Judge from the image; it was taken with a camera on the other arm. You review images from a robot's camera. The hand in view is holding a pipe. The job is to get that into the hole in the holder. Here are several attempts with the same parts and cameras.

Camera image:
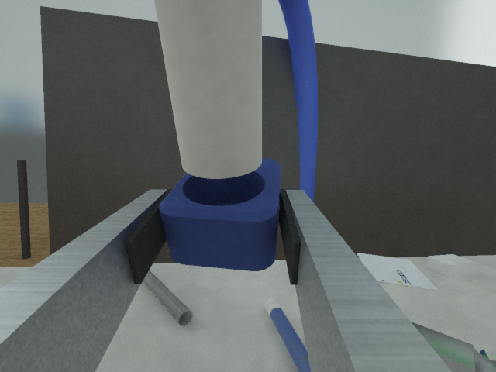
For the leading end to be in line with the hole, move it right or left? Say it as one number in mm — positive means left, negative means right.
0.0
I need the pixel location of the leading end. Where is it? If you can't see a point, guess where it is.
[222, 161]

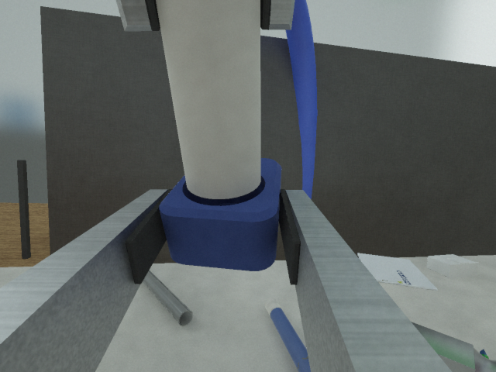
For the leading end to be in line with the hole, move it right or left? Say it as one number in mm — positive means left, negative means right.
0.0
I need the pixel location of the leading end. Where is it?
[224, 180]
